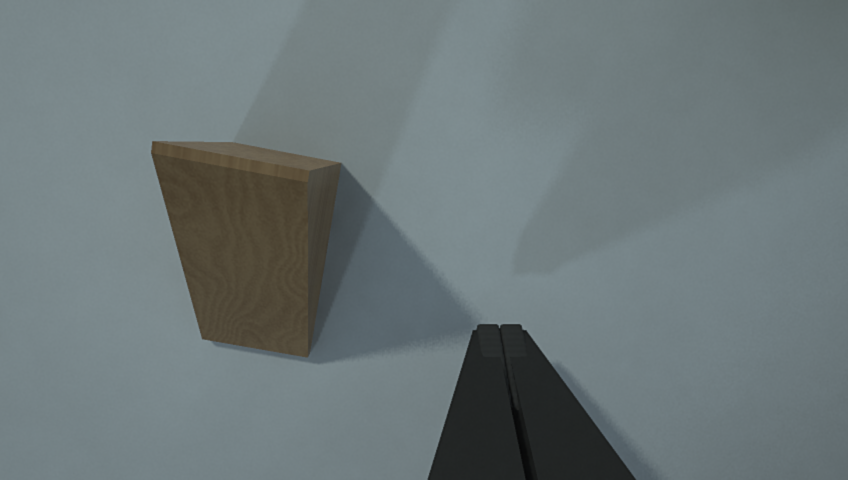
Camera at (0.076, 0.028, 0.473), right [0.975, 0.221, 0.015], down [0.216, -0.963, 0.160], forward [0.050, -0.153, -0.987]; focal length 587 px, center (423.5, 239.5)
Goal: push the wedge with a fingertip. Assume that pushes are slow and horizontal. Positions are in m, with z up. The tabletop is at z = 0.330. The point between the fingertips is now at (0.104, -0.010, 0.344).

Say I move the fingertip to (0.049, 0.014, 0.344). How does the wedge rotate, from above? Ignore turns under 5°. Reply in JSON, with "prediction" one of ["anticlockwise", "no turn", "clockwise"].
{"prediction": "anticlockwise"}

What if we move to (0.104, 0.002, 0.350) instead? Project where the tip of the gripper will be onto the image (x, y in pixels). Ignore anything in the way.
(514, 292)

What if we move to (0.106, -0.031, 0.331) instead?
(478, 398)
